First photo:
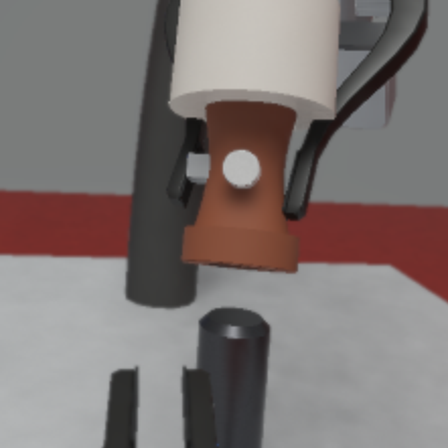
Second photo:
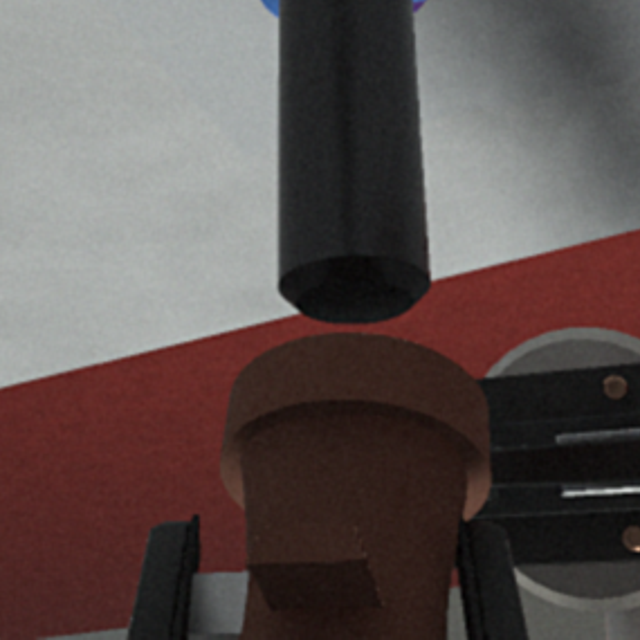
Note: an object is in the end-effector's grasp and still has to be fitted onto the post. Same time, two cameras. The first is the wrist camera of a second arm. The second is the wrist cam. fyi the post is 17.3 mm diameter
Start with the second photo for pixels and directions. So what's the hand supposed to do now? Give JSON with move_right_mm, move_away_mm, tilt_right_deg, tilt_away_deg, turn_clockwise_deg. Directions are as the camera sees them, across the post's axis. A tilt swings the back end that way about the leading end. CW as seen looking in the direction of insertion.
{"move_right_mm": 0.0, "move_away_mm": 0.0, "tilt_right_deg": 4, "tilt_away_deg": 17, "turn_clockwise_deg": 0}
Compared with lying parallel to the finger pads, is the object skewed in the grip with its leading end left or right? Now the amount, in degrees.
right, 4°
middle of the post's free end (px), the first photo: [235, 316]
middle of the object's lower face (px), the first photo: [238, 267]
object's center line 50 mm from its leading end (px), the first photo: [254, 66]
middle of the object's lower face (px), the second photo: [358, 410]
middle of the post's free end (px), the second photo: [354, 303]
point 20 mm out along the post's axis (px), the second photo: [360, 486]
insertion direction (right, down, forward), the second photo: [-0.02, -0.86, 0.52]
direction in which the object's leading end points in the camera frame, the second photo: [0.07, -0.67, 0.74]
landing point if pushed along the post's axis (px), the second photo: [354, 303]
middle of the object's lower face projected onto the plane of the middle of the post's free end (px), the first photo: [235, 316]
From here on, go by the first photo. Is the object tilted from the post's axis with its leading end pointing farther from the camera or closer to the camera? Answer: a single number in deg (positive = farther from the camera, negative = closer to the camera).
-18
